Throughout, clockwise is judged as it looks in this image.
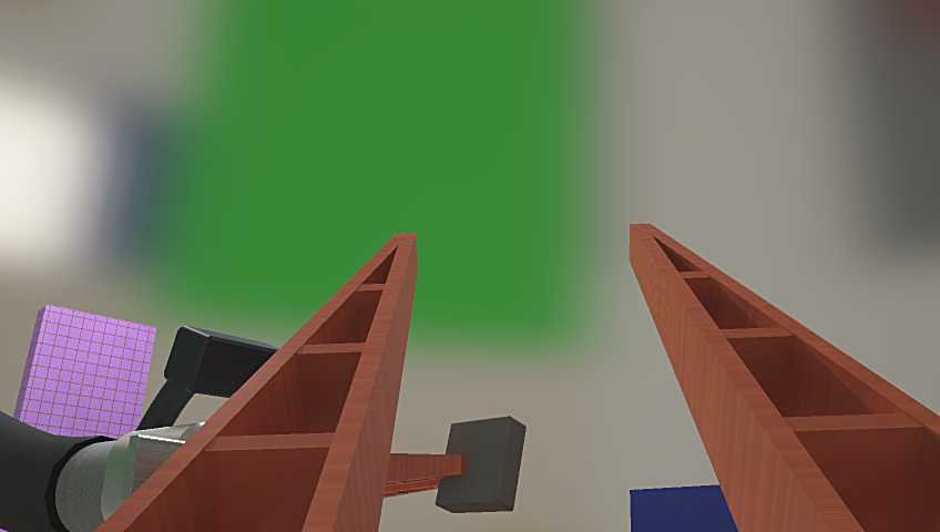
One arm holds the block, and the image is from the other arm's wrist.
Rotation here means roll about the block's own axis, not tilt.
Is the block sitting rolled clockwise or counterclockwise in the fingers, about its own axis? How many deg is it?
clockwise, 14 degrees
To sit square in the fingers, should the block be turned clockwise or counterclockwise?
counterclockwise
